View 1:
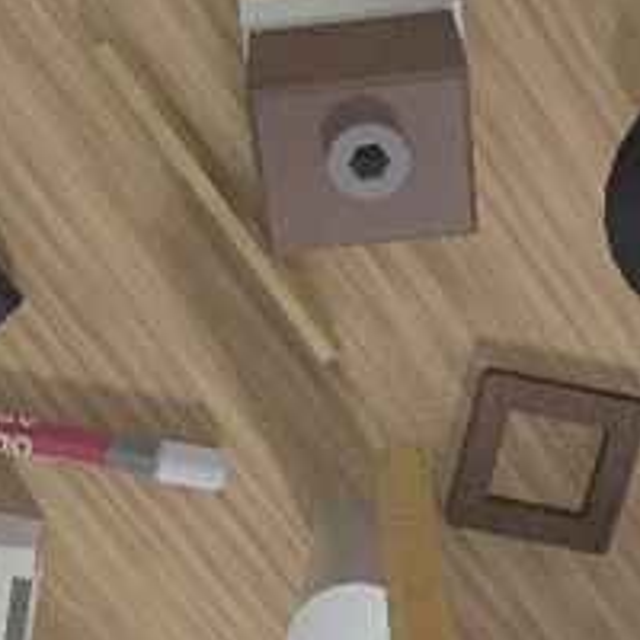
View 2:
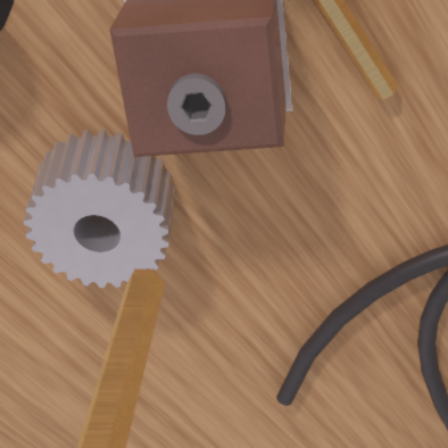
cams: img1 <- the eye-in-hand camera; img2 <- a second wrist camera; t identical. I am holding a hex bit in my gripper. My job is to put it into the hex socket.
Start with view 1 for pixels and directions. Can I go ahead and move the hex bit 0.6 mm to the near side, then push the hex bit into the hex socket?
No. Turn the hex bit 4 degrees counterclockwise, as seen from its rear end. Then make that move, and slide it straight in.
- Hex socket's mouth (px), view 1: (368, 162)
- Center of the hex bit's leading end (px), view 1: (401, 455)
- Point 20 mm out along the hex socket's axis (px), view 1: (374, 215)
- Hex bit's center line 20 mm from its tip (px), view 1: (412, 563)
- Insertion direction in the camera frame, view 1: [0.00, -0.51, 0.86]
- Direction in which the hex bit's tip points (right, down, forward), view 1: [0.00, -0.51, 0.86]
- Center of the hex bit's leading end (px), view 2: (146, 282)
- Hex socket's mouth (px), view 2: (196, 107)
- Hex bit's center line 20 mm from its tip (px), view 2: (128, 349)
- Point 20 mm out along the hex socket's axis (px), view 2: (187, 139)
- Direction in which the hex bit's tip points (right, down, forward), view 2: [0.00, -0.59, 0.81]
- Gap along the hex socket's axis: 83.5 mm
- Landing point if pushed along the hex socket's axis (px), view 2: (194, 104)
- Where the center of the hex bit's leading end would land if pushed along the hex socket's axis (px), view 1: (371, 165)
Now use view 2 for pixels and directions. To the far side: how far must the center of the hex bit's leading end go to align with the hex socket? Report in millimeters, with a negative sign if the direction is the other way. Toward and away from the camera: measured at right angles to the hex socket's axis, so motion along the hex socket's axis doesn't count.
0.4
